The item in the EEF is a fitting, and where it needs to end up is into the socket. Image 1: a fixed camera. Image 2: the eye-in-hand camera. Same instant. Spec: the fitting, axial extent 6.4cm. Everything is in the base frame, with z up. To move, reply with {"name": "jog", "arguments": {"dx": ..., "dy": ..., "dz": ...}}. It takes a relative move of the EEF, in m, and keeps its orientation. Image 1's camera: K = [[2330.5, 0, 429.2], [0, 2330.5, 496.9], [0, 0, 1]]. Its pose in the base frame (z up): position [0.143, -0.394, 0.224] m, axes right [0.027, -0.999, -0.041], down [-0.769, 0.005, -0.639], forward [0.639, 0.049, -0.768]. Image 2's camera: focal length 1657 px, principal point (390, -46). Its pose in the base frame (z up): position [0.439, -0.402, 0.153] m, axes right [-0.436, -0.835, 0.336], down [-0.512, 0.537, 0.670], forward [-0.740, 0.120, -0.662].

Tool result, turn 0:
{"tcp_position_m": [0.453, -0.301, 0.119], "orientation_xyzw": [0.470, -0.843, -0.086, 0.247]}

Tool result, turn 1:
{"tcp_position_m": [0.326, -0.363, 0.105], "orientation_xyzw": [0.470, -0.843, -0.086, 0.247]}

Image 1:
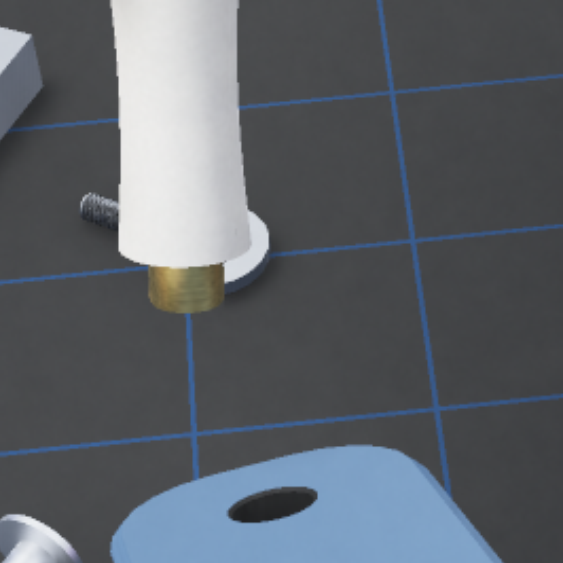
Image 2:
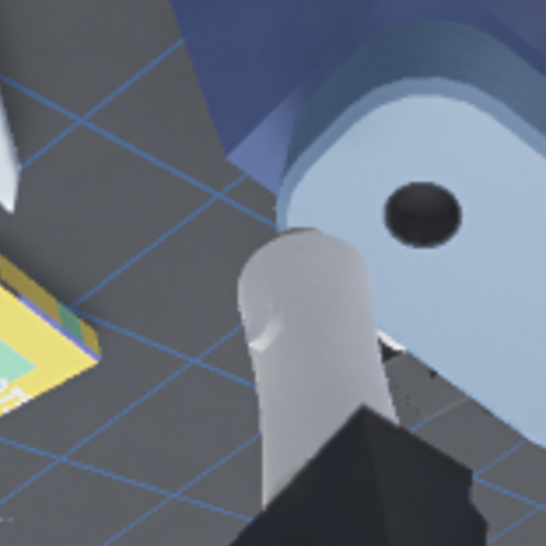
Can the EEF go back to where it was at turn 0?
{"name": "jog", "arguments": {"dx": 0.127, "dy": 0.062, "dz": 0.014}}

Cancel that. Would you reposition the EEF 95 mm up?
{"name": "jog", "arguments": {"dx": 0.000, "dy": 0.000, "dz": 0.095}}
